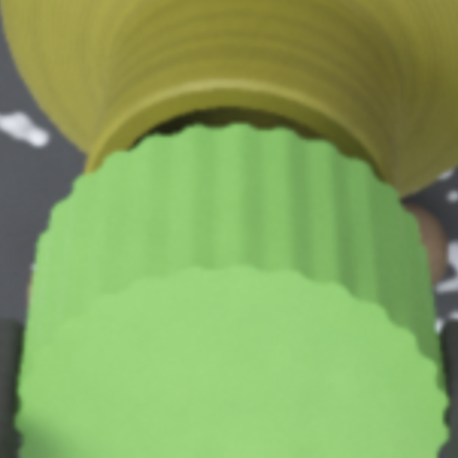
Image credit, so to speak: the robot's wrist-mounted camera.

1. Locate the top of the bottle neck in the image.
[238, 209]
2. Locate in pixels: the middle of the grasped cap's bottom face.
[231, 279]
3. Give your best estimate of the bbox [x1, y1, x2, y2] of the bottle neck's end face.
[88, 88, 391, 321]
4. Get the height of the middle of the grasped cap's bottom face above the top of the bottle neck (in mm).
7.3 mm
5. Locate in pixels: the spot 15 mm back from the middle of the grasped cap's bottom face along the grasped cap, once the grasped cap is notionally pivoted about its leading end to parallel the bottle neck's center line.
[213, 422]
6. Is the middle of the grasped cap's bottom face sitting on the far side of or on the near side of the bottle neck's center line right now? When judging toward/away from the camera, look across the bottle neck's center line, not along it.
far side
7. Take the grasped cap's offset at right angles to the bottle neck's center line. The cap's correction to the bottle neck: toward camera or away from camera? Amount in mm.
Toward camera, 1.0 mm.
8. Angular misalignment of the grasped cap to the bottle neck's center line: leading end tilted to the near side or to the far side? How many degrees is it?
far side, 1°
